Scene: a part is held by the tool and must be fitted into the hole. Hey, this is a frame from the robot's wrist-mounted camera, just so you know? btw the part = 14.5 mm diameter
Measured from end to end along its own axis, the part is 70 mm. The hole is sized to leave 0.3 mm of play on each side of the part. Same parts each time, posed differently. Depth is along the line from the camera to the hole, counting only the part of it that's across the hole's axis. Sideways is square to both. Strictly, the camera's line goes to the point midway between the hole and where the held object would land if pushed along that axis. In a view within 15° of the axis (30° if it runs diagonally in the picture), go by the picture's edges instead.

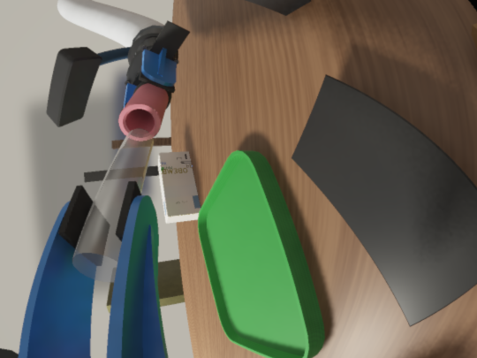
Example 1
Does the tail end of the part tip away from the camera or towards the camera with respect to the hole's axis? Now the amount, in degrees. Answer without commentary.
8.8° towards
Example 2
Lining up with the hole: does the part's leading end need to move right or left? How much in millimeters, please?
3.6 mm left
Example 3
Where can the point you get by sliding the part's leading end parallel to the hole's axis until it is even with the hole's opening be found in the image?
[141, 136]

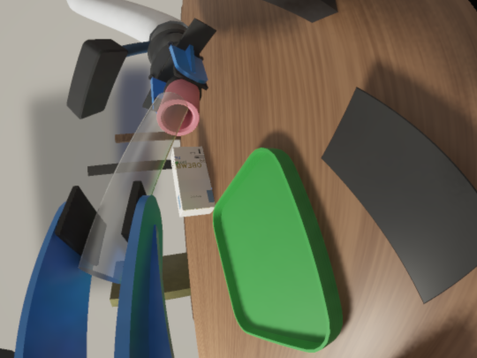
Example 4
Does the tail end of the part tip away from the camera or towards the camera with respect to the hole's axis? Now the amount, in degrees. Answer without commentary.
18.5° away
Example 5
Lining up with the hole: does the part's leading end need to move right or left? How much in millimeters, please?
3.9 mm right
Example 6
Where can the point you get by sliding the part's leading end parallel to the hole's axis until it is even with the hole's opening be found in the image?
[175, 94]
